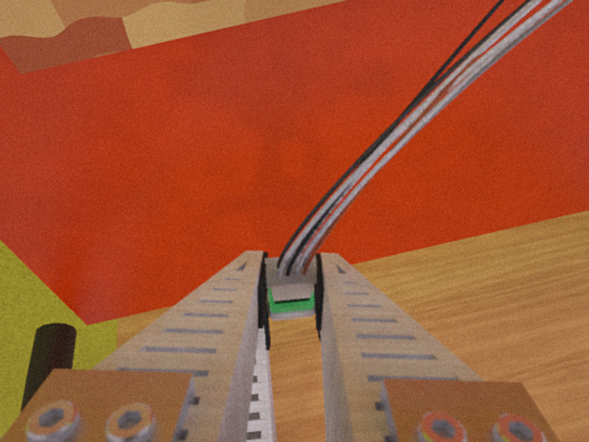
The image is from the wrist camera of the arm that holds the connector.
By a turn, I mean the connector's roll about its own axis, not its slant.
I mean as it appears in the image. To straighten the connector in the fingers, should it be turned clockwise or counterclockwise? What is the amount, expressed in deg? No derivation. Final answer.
7.2 degrees clockwise
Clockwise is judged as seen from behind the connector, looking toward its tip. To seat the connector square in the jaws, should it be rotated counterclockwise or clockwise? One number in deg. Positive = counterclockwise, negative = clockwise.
-7.2
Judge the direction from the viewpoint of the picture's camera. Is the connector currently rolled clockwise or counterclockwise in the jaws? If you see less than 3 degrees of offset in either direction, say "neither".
counterclockwise
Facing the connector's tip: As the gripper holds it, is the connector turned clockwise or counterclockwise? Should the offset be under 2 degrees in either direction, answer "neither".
clockwise
